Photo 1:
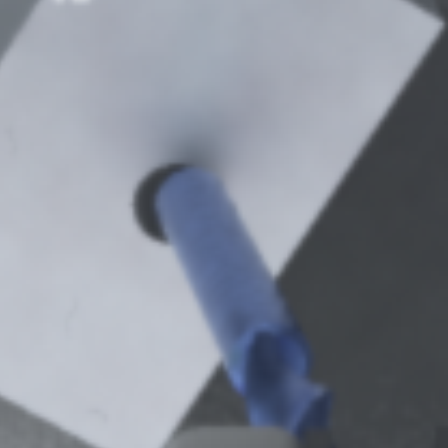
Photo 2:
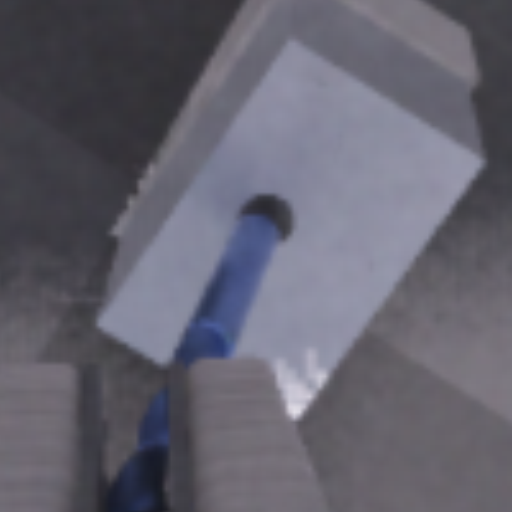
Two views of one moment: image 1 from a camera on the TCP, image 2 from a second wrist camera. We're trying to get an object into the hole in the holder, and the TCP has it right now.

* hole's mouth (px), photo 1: [175, 204]
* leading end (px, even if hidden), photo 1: [191, 200]
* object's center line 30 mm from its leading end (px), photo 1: [289, 400]
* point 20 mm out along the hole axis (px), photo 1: [190, 333]
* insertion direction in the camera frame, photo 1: [-0.12, -0.27, 0.96]
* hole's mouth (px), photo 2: [266, 220]
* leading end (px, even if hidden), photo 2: [256, 234]
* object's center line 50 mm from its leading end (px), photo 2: [142, 492]
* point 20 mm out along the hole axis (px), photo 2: [258, 305]
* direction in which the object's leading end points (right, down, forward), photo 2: [0.21, -0.27, 0.94]
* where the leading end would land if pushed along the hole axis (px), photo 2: [257, 228]
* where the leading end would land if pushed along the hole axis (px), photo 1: [190, 191]

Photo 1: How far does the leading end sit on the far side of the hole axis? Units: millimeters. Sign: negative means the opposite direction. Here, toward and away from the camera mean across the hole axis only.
-1

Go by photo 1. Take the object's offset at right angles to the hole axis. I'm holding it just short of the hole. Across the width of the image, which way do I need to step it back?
To the left.

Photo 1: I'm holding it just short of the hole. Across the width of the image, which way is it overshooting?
To the right.

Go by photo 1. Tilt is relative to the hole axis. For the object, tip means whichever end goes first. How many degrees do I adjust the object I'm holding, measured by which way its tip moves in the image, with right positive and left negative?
7°

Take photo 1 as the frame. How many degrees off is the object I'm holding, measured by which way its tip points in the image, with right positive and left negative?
-7°

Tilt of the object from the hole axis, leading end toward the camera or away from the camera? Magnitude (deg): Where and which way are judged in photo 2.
toward, 1 deg
